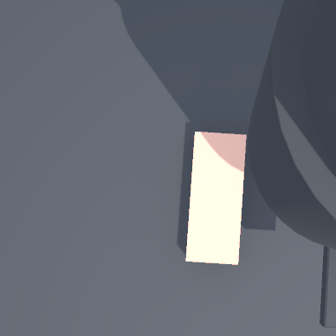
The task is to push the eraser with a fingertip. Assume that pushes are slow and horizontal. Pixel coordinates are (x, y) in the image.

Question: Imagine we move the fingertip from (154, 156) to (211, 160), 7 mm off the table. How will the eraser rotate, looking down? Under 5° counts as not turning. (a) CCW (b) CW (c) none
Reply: b
